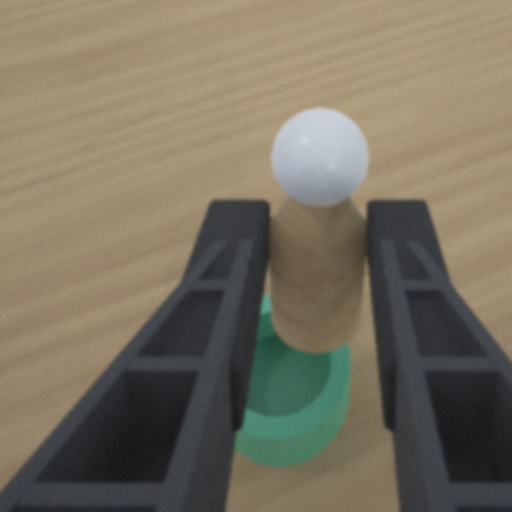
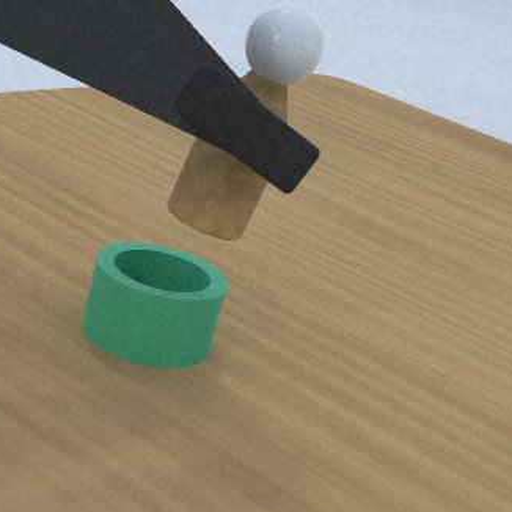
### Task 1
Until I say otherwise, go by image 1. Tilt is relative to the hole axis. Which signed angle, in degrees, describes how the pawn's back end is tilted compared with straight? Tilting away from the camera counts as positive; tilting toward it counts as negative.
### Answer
+10°
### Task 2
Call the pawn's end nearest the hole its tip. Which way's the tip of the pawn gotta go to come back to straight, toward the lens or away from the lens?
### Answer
Away
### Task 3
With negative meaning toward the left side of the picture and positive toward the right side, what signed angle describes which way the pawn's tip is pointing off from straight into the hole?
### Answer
-3°
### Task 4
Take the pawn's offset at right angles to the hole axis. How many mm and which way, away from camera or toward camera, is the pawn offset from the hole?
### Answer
1.2 mm away from the camera.
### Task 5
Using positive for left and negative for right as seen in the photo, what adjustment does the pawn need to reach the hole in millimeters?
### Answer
+6.8 mm
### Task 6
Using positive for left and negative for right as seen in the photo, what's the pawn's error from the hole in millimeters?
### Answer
-6.8 mm
